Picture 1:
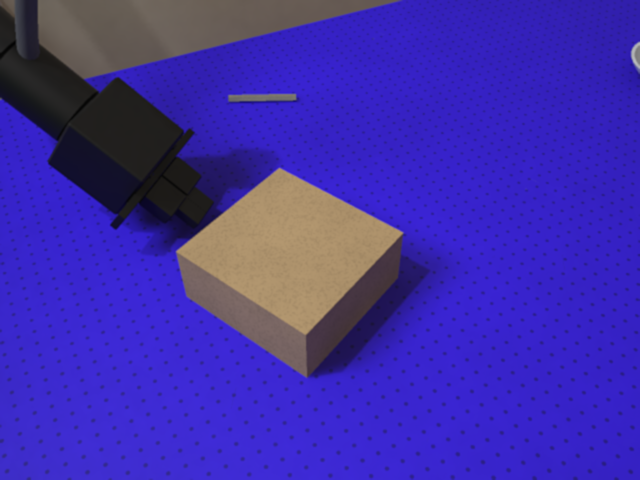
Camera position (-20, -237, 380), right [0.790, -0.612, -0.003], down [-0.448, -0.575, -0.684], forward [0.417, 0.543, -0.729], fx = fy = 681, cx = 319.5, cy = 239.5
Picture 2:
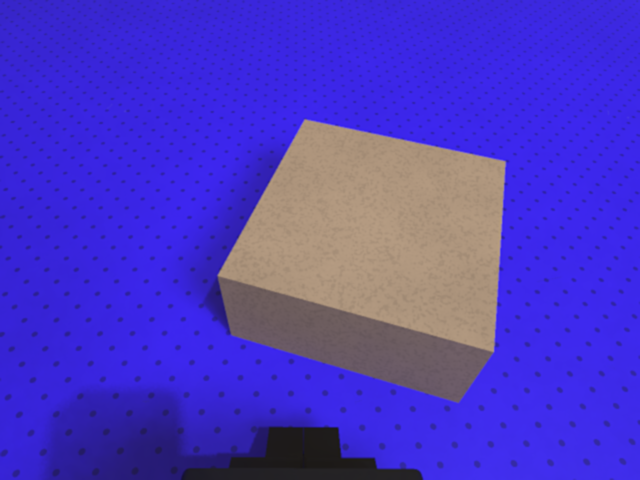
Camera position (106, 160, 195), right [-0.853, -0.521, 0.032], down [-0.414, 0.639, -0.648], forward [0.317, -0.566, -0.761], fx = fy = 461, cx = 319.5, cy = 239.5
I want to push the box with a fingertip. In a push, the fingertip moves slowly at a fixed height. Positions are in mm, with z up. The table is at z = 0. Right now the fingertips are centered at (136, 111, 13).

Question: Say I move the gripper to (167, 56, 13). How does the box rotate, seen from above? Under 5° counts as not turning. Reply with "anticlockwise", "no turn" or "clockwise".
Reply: clockwise

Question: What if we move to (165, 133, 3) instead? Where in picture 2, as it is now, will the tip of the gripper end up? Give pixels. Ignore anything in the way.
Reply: (211, 452)
